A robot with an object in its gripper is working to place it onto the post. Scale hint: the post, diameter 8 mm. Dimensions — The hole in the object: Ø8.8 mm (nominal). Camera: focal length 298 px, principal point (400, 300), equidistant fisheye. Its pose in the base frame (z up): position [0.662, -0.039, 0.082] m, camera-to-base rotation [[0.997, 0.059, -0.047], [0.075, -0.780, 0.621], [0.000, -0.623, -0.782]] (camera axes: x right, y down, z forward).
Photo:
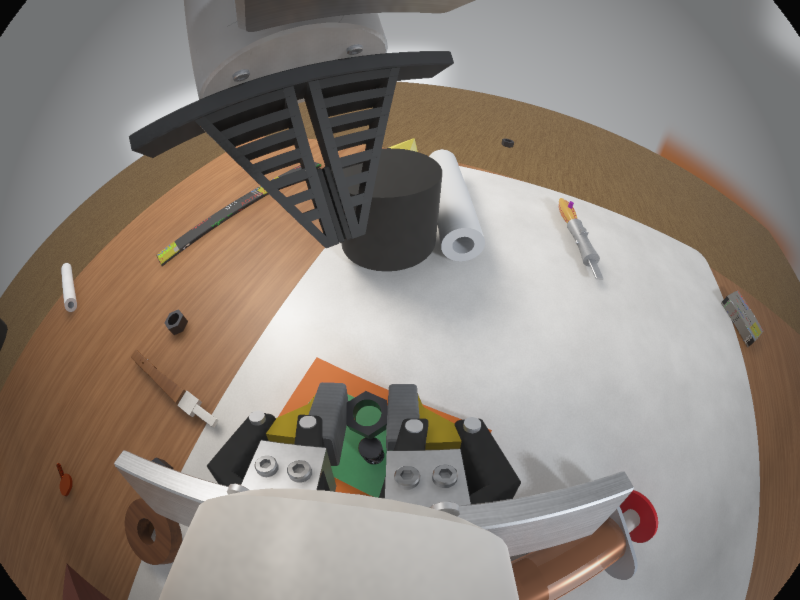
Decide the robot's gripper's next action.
Shift the object 9.6 mm toward the bottom of the picture. Then push it straight on.
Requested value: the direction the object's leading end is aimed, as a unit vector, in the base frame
[0.01, 0.01, -1.00]
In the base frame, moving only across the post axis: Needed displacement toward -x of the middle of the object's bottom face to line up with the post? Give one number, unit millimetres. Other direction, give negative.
-1.1
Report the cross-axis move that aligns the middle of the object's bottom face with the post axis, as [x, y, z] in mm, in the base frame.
[1.1, -9.5, 0.0]
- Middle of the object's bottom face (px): (369, 418)
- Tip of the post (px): (369, 447)
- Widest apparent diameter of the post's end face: 24 px
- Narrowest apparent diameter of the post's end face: 22 px
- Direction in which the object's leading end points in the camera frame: [0.01, 0.62, 0.79]
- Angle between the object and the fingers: 60°
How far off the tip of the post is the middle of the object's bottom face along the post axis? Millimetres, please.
Hard to tell from nearly end-on: probably 0 to 9 mm. A side view would settle it.
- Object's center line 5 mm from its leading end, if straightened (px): (367, 414)
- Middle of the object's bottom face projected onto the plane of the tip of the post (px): (369, 419)
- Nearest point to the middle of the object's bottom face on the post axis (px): (369, 446)
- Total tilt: 1°
